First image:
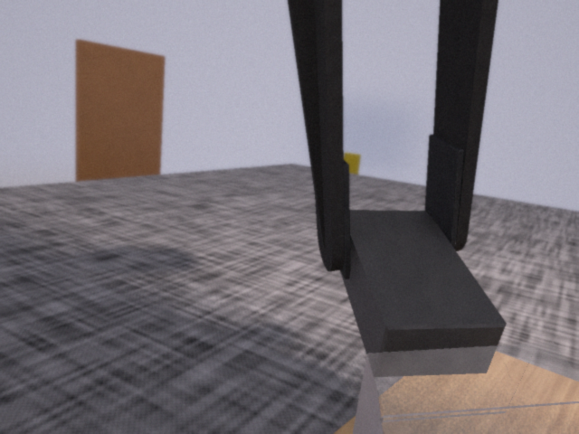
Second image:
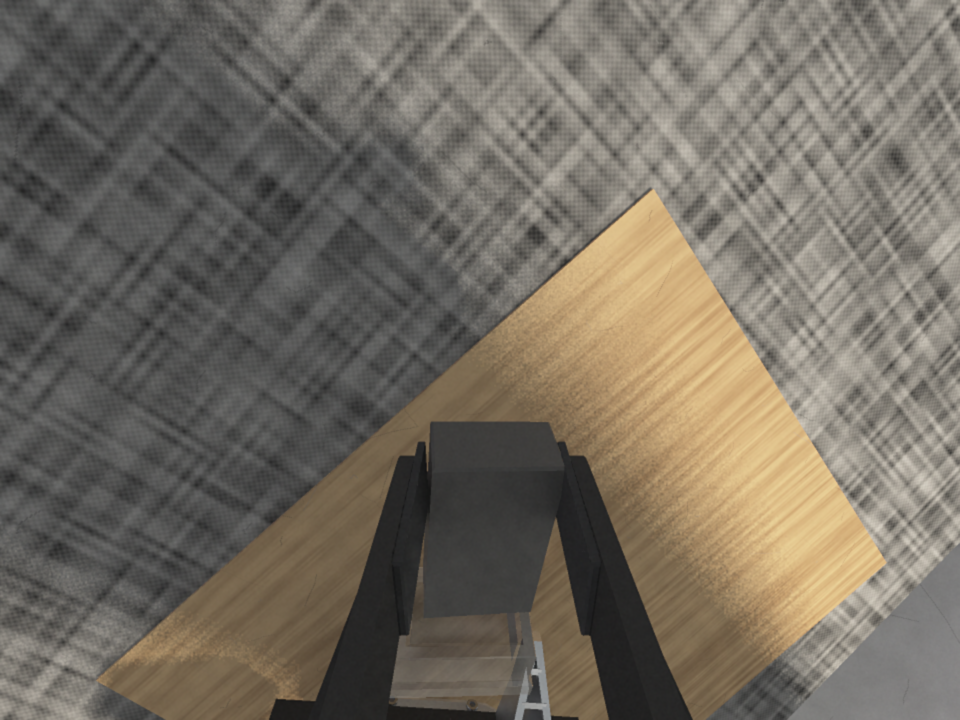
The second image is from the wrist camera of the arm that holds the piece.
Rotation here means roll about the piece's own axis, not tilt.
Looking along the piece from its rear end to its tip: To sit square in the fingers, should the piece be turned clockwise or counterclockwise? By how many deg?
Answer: Clockwise, 6.7°
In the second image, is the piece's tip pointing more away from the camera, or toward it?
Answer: Away
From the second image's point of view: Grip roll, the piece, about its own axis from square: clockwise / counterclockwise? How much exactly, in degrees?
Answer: Counterclockwise, 6.7°
